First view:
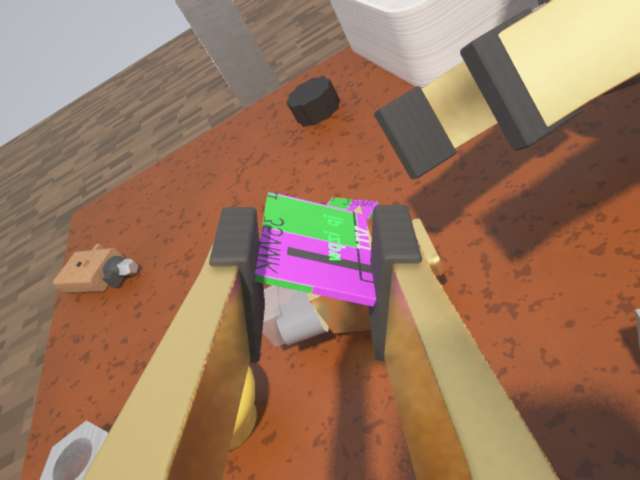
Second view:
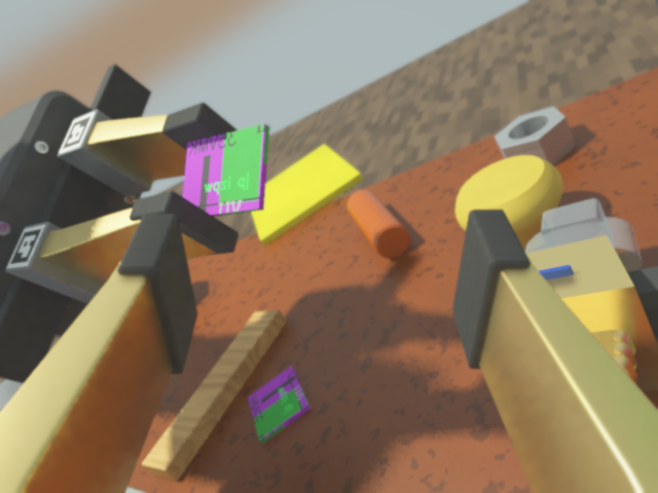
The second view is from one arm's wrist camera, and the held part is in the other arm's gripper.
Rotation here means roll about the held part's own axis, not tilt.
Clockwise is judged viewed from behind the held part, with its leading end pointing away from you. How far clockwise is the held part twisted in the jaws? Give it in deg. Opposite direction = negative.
16
